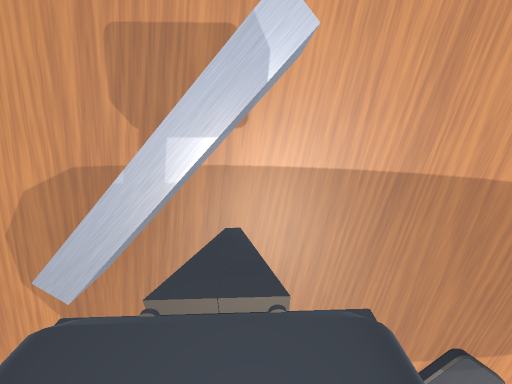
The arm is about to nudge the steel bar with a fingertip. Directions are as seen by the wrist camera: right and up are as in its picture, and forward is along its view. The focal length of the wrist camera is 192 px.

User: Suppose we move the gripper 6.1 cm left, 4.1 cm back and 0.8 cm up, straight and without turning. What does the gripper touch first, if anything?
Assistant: Nothing
